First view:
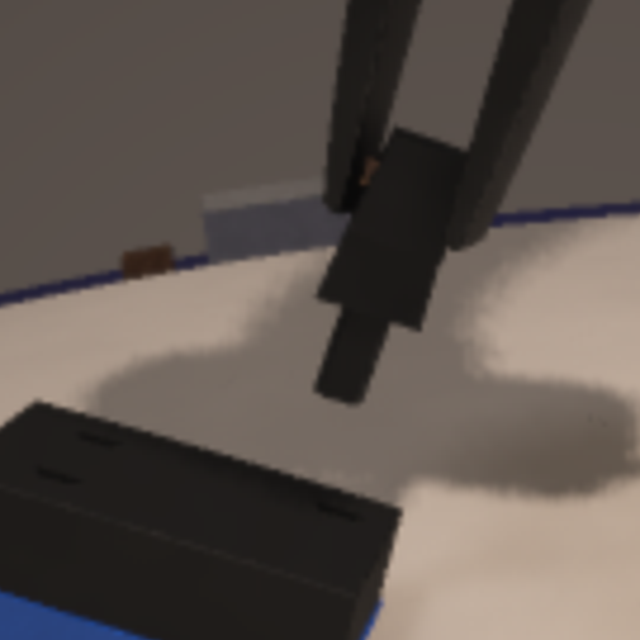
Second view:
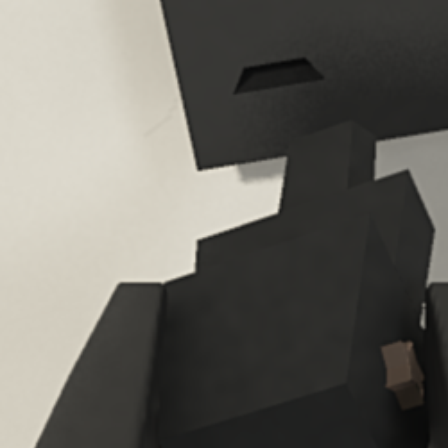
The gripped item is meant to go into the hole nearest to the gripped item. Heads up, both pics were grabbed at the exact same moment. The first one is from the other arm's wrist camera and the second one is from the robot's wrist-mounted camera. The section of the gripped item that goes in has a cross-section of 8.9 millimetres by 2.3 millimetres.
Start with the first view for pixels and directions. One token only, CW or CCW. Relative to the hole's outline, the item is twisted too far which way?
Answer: CCW
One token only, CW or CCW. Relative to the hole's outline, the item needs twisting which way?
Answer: CW
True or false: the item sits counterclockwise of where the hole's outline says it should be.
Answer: True.
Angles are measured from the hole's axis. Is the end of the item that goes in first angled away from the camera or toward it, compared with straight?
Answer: toward
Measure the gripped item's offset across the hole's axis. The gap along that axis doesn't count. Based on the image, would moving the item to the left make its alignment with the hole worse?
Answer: Yes
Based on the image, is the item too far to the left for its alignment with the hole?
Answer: Yes
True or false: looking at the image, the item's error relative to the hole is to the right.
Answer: False
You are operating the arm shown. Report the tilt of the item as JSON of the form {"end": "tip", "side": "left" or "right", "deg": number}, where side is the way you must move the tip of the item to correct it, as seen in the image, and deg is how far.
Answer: {"end": "tip", "side": "right", "deg": 5}
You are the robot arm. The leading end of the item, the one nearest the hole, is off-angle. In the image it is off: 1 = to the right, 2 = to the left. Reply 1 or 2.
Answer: 2
